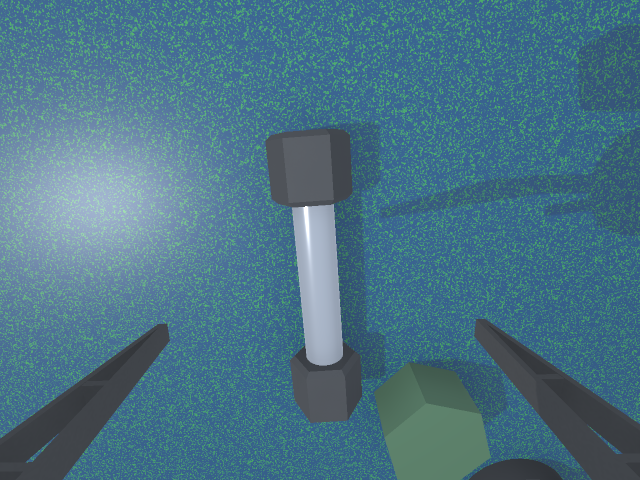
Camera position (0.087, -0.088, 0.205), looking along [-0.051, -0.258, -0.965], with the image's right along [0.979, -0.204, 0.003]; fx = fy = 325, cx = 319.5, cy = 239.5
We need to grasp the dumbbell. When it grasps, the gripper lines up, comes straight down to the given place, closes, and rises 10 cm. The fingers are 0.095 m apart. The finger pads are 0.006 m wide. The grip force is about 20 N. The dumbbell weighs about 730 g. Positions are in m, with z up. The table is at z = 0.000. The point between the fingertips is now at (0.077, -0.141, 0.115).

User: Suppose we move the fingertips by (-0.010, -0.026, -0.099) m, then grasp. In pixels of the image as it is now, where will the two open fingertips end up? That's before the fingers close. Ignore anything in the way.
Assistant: (238, 286) and (389, 284)

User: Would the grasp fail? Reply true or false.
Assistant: false

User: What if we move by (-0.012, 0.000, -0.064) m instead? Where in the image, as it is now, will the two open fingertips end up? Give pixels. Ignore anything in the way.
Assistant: (202, 268) and (391, 265)

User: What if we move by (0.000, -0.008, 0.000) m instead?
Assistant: (176, 354) and (477, 349)
